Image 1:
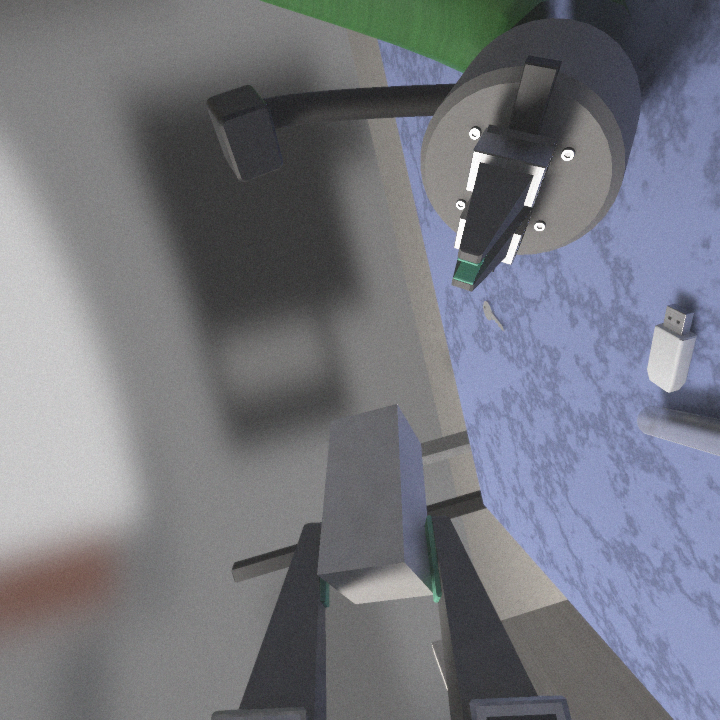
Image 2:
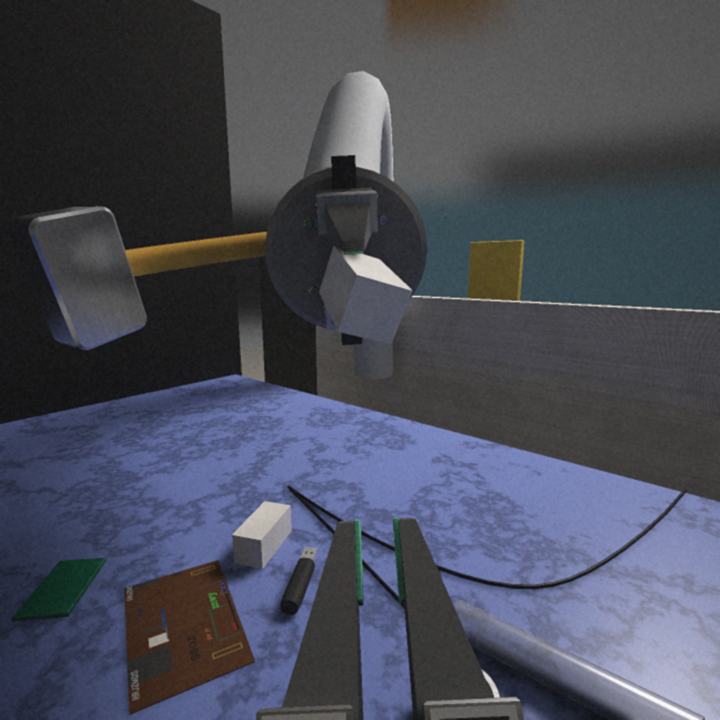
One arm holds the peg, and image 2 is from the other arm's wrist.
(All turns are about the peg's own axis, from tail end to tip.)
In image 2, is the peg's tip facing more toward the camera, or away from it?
toward
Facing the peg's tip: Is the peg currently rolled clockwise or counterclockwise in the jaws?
clockwise
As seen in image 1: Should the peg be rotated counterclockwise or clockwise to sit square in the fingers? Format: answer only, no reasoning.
clockwise
